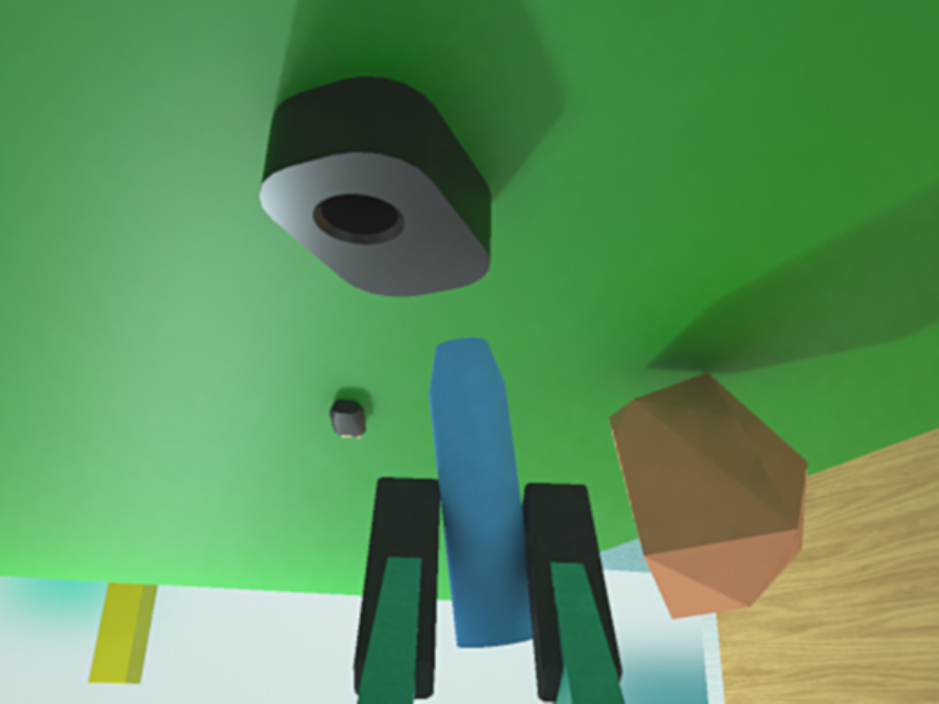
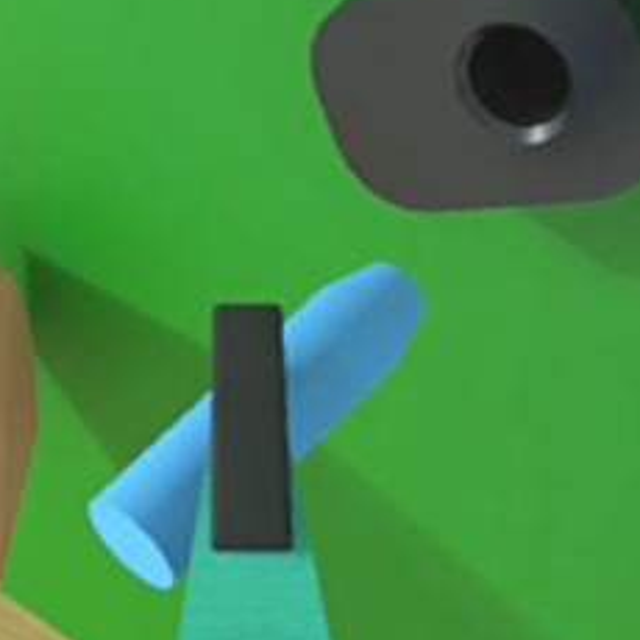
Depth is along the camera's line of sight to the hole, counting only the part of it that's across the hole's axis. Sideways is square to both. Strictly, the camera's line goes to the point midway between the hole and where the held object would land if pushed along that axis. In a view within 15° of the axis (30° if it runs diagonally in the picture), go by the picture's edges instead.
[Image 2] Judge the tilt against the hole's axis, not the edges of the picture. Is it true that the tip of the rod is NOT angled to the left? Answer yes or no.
yes
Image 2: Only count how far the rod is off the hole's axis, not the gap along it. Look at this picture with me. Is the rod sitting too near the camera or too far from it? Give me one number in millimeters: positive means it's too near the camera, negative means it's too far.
-17.1 mm
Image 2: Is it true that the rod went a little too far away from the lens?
Yes
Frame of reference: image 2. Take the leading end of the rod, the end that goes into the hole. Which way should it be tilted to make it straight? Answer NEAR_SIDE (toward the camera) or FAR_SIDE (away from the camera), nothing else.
FAR_SIDE
